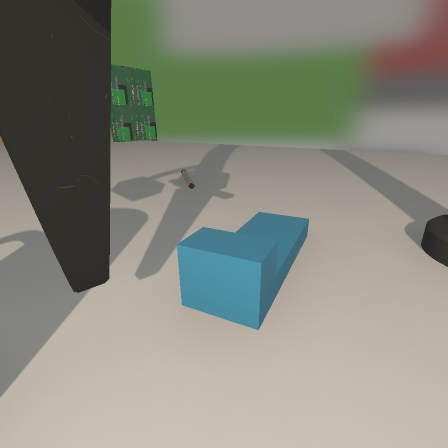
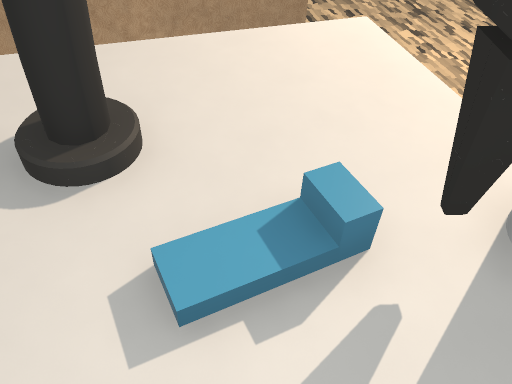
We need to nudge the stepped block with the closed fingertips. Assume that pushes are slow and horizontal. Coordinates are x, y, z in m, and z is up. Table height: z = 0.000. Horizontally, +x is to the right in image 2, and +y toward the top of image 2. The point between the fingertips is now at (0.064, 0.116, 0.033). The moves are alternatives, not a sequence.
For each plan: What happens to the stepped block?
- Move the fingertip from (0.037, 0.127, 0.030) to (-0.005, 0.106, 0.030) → It slides, and turns clockwise by about 10° (seen from above).
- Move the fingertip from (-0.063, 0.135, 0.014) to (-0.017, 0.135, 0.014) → It slides, and turns clockwise by about 15° (seen from above).
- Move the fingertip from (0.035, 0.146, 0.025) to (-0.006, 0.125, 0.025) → It slides along with almost no turn.
